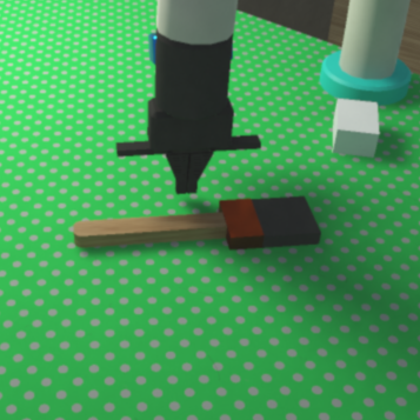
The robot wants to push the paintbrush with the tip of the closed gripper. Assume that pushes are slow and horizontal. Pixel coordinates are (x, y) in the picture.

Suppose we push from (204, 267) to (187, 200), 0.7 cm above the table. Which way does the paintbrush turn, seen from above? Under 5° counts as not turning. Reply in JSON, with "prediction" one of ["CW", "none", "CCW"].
{"prediction": "CW"}
